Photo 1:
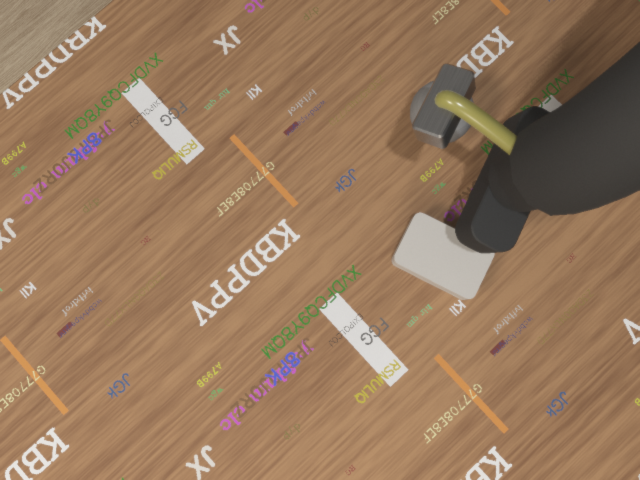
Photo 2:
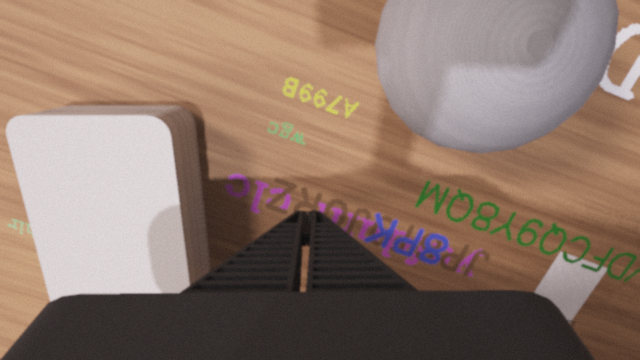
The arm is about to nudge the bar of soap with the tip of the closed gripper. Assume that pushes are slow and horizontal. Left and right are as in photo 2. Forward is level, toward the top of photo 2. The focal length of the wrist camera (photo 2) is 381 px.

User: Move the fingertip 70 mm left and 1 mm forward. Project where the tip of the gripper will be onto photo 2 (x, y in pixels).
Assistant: (134, 214)

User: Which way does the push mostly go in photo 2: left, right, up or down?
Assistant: left

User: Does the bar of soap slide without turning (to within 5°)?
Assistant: Yes.

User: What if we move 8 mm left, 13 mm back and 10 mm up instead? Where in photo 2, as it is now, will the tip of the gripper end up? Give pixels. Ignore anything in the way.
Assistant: (286, 258)

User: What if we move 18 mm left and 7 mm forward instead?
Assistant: (262, 200)
